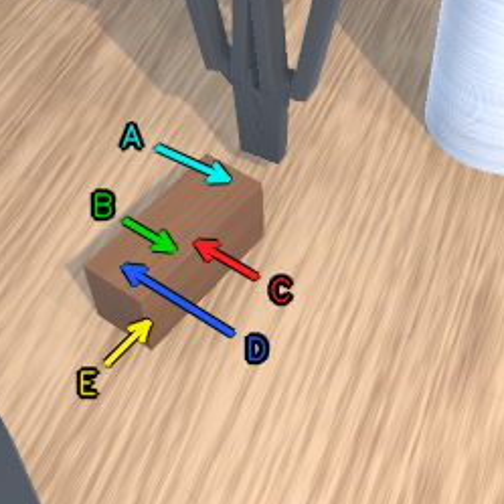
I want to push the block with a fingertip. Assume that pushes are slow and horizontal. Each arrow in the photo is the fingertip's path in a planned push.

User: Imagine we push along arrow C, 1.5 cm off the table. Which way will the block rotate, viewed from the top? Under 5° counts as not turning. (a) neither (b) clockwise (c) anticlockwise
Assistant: c

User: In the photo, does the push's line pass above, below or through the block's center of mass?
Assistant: Above it

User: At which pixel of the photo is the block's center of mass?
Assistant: (179, 249)

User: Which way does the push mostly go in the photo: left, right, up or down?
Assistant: left

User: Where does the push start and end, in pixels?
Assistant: From (255, 276) to (198, 243)
